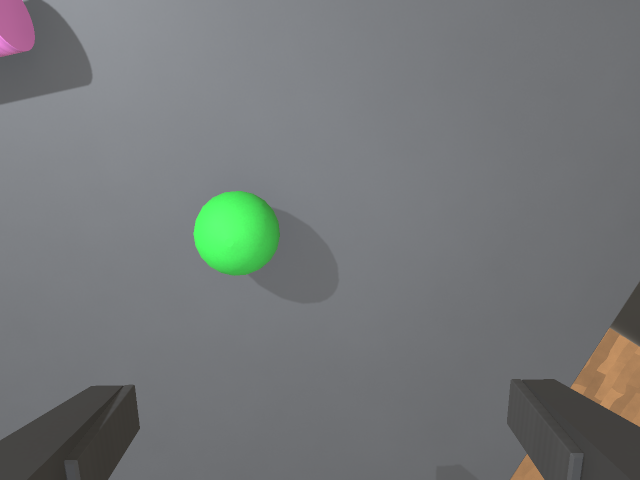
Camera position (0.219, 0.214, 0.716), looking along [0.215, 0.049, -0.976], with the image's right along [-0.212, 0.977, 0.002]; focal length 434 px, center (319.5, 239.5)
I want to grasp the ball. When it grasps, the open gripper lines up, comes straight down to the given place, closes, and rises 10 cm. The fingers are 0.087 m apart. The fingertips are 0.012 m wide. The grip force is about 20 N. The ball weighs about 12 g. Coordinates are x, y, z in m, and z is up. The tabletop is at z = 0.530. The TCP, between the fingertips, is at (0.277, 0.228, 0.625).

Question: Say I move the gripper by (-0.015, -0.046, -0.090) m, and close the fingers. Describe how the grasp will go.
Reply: It's held firmly, and lifts cleanly.

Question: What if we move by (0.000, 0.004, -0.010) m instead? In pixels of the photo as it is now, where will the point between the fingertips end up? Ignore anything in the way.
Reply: (336, 383)

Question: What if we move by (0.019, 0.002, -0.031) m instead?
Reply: (315, 398)

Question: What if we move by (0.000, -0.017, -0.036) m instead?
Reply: (270, 326)

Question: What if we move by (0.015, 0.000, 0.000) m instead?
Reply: (309, 458)

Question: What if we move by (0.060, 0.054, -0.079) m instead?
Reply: (410, 439)
